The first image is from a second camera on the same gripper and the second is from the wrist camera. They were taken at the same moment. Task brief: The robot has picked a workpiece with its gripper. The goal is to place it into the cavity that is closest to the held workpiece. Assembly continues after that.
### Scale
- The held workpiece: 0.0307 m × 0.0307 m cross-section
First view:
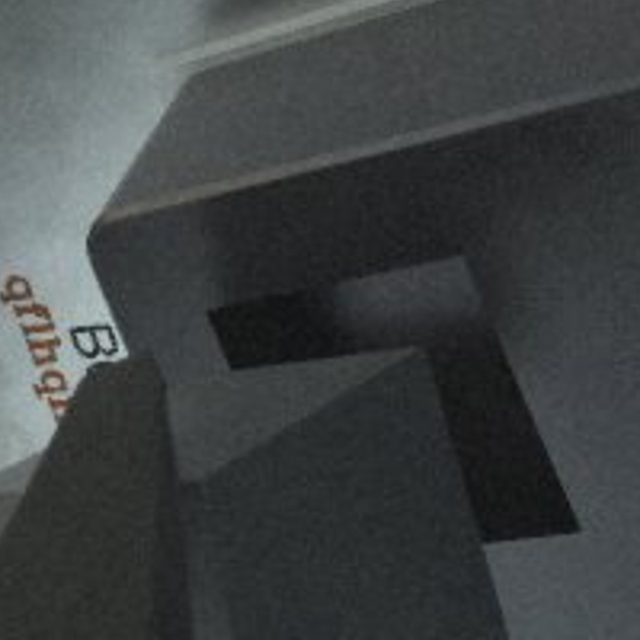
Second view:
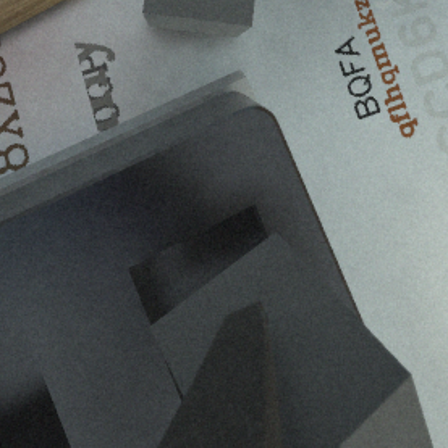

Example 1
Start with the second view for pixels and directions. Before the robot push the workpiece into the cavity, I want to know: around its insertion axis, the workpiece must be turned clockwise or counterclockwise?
Clockwise
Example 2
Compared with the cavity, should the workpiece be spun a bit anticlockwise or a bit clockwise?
clockwise
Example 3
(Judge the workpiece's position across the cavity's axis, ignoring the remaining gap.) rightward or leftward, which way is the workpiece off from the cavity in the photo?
rightward
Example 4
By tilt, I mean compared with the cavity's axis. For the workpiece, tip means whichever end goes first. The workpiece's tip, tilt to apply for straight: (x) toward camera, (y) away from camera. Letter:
y
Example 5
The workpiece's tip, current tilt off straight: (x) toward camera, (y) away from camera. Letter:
x
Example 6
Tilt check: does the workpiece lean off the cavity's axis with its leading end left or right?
left
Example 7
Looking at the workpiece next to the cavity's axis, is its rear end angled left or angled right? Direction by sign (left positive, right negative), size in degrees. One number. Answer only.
-16
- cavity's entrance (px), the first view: (384, 416)
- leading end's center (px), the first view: (345, 525)
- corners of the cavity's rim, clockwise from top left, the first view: (205, 310), (462, 256), (582, 532), (312, 564)
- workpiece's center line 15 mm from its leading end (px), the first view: (268, 585)
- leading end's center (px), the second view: (238, 327)
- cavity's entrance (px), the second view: (219, 300)
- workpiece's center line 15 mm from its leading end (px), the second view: (275, 382)
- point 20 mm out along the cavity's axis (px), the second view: (230, 344)
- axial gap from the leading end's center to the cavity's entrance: 15.4 mm
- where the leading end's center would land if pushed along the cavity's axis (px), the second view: (229, 295)
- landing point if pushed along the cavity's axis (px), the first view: (364, 419)
